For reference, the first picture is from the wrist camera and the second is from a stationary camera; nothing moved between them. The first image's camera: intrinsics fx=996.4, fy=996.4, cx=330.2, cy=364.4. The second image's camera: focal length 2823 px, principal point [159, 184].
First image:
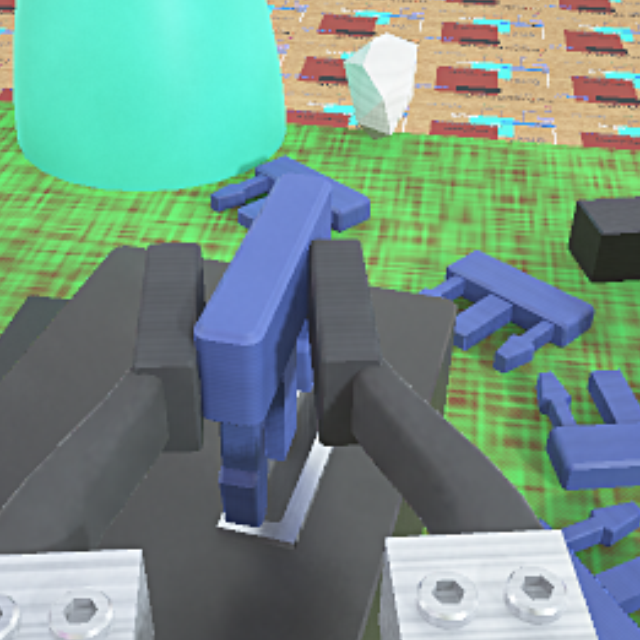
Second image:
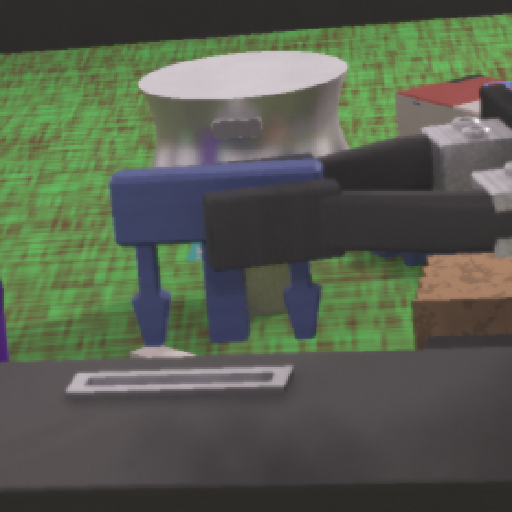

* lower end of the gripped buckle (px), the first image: [273, 444]
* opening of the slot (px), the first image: [297, 437]
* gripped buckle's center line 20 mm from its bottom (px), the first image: [271, 338]
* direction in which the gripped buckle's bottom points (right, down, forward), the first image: [-0.02, 0.79, 0.61]
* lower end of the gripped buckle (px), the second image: [230, 339]
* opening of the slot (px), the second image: [179, 379]
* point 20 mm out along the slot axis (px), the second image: [170, 284]
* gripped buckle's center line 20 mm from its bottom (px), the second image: [221, 242]
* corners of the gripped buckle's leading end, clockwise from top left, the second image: [148, 338], [316, 331], [314, 339], [144, 347]
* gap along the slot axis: 8.3 mm
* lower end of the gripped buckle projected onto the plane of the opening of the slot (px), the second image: [234, 378]
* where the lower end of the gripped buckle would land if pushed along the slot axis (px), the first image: [273, 483]
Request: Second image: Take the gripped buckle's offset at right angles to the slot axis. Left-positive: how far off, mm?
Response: -11.0 mm
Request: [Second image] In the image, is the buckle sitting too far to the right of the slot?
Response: Yes
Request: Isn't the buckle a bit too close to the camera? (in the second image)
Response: Yes
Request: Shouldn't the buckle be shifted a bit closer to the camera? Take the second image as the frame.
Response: No
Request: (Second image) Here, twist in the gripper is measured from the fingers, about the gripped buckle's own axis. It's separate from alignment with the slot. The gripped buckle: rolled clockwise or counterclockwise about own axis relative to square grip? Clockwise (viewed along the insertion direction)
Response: clockwise
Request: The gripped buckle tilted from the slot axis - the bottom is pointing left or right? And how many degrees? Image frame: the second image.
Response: 0 degrees
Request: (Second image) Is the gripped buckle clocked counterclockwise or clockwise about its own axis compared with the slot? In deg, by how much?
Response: 3 degrees counterclockwise
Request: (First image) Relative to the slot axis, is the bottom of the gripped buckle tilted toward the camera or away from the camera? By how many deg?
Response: 0 degrees
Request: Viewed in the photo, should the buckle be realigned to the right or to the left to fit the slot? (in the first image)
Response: Right
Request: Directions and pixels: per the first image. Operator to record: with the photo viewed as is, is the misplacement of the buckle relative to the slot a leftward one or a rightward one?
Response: Leftward
